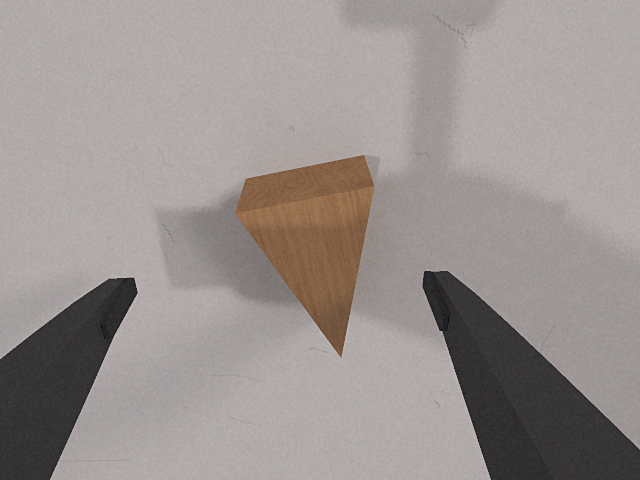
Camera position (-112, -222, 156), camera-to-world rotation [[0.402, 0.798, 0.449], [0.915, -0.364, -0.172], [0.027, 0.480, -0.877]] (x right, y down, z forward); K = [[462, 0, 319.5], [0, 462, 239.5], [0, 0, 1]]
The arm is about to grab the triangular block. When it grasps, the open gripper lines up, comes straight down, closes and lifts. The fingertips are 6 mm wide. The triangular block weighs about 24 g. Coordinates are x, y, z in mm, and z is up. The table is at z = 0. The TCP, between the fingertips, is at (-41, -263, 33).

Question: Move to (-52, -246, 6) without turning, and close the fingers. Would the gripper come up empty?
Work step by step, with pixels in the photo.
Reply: Open fingertips: (185, 198) and (443, 193)
Their height above the table: 6 mm
Way in: clear.
The fingers overlap it by 23 mm from their tips.
Width at the pads: 37 mm
Once gripped, the pads press on it about 20° from head-on.
Weight: about 24 g
Center of mass: (317, 238), 13 mm horizontally from the middle of where it's gripped
The pads can hold that.
Answer: No

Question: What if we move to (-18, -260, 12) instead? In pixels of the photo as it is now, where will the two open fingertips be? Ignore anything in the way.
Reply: (195, 296) and (436, 291)

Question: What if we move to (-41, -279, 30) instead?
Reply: (97, 296) and (374, 290)
